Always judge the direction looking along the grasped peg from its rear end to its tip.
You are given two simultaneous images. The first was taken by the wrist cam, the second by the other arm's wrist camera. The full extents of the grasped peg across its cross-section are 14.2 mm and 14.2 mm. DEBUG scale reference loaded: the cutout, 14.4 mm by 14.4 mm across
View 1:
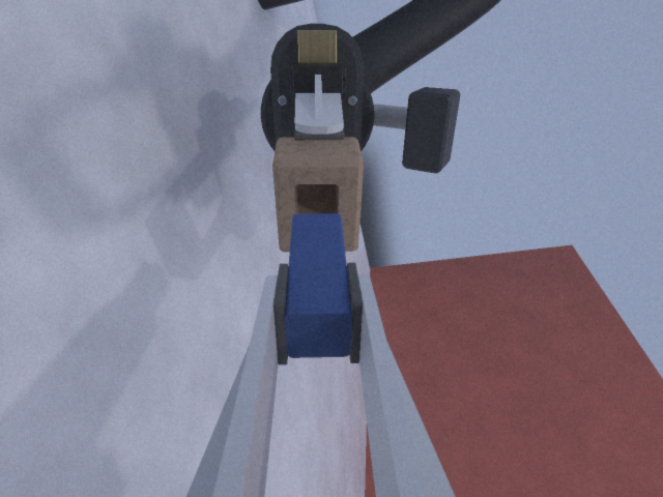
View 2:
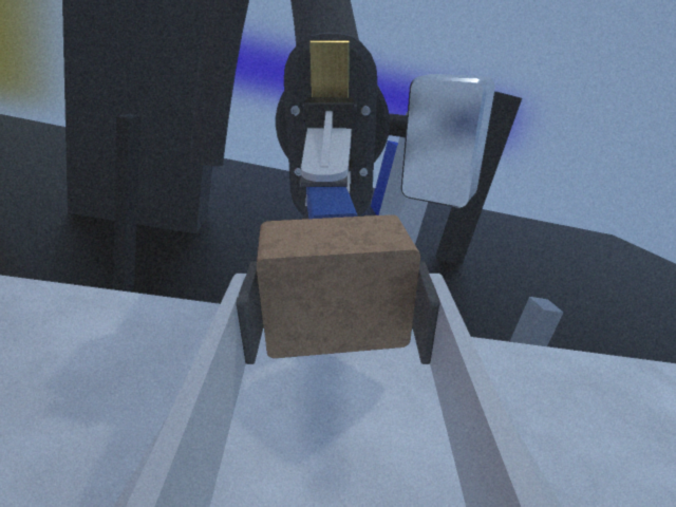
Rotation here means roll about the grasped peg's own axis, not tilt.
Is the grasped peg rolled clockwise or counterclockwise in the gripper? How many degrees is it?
0°

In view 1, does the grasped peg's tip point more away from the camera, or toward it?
Away
